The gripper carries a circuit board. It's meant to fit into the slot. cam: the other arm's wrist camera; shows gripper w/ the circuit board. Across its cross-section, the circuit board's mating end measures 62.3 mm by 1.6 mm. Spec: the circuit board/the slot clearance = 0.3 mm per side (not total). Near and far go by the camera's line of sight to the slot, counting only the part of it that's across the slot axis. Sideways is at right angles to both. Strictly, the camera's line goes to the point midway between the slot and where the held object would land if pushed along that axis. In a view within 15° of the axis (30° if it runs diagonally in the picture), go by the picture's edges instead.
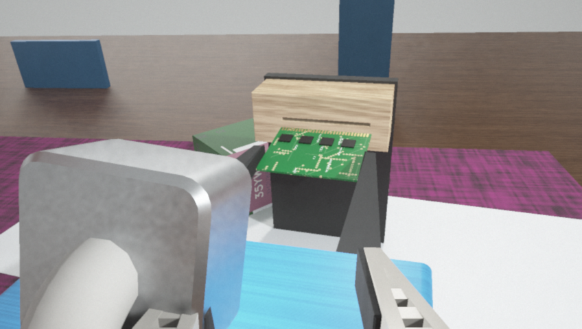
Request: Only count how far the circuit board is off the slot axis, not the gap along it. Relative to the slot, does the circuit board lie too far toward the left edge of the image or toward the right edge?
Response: It lies too far toward the right edge.

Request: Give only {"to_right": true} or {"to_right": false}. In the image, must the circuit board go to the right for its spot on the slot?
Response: {"to_right": false}

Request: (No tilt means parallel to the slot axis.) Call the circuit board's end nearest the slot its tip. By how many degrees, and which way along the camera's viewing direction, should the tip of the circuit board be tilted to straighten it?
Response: 10° away from the camera
